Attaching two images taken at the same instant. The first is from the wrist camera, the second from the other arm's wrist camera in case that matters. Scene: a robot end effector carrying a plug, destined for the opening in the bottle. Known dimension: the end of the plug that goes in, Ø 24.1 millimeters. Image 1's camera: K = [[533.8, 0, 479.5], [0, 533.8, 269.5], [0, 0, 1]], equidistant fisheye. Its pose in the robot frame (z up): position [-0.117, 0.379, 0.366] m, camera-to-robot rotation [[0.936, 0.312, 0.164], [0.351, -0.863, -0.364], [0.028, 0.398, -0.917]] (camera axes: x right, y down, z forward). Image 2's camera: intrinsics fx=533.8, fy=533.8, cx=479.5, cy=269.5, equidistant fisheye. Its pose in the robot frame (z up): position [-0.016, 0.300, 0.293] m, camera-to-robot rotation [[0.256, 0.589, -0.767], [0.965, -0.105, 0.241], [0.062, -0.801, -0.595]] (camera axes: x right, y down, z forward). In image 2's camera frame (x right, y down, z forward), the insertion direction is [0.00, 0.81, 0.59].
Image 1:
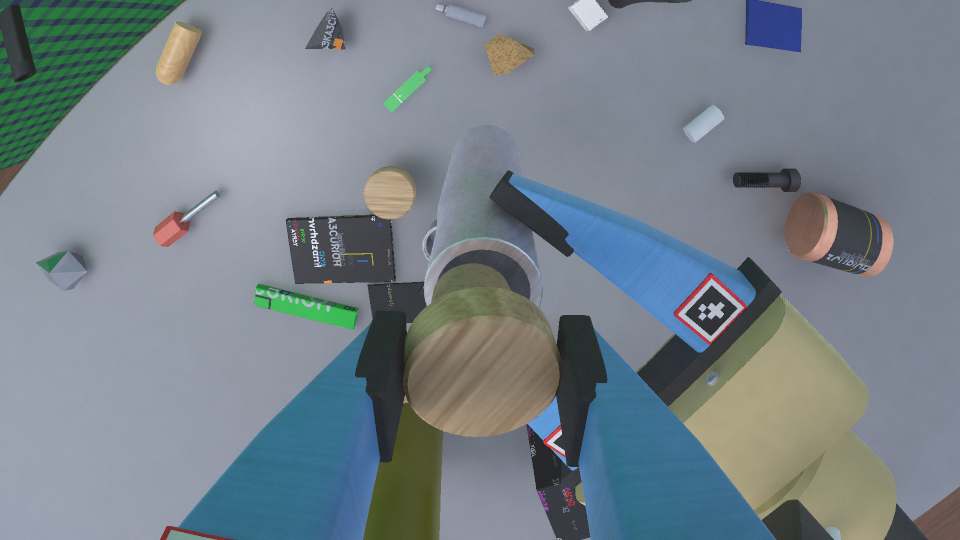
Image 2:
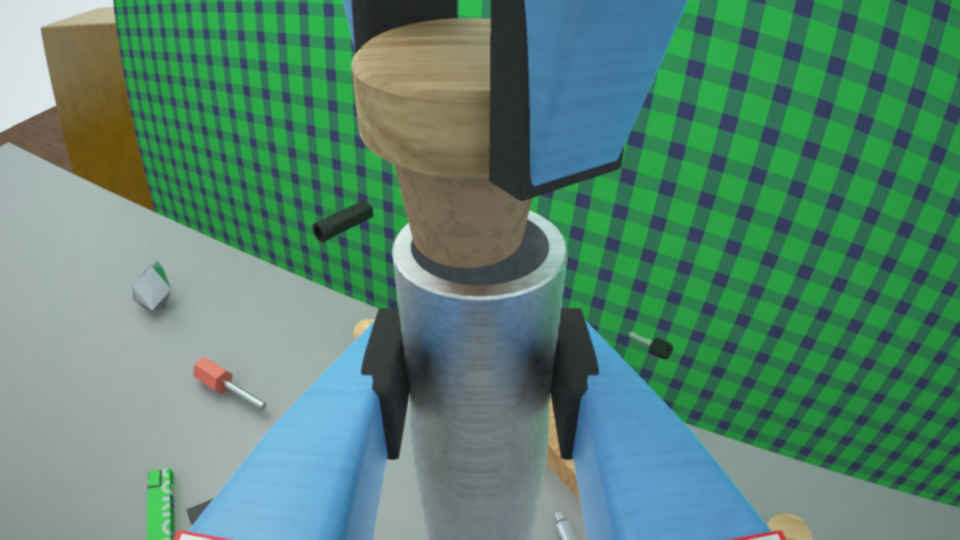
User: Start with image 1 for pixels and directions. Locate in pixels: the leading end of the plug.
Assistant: [471, 297]
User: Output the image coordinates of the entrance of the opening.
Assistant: [483, 293]
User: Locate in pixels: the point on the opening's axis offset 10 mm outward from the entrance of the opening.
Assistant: [482, 312]
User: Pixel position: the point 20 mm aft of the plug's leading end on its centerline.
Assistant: [478, 344]
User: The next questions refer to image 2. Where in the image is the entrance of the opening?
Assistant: [480, 242]
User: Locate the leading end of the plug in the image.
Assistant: [467, 229]
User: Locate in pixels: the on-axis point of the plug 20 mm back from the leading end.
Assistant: [467, 131]
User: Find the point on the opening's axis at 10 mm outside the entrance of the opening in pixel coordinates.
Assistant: [480, 193]
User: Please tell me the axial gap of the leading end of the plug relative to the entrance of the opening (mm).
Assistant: 1.4
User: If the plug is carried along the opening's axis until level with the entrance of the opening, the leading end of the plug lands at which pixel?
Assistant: [467, 236]
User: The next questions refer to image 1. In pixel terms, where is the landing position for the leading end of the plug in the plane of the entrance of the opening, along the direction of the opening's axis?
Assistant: [471, 294]
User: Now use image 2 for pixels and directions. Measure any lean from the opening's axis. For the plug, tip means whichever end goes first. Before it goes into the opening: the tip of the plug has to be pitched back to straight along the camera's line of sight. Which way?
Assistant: Toward the lens
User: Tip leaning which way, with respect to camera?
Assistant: Away from the camera.
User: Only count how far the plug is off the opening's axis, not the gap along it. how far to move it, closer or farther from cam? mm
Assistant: closer, 2.2 mm
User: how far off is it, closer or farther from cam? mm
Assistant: farther, 2.2 mm
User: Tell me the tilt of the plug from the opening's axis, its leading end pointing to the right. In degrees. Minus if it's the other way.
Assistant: -1
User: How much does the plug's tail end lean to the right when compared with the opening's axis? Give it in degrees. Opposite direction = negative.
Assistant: 1
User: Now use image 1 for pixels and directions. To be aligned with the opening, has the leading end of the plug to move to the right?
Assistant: Yes
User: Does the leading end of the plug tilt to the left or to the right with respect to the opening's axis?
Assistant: Left
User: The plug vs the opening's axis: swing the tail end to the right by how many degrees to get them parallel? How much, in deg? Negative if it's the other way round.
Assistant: -6
